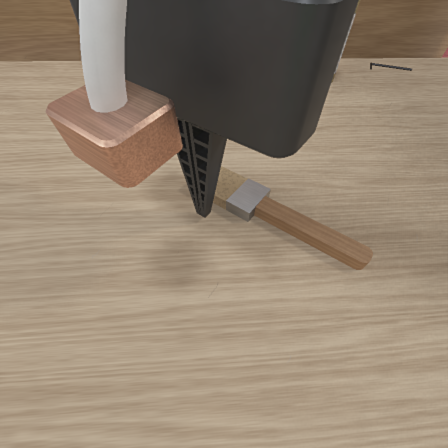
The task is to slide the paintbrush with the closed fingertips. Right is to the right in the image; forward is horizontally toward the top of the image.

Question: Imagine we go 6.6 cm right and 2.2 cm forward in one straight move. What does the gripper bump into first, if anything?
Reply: The paintbrush
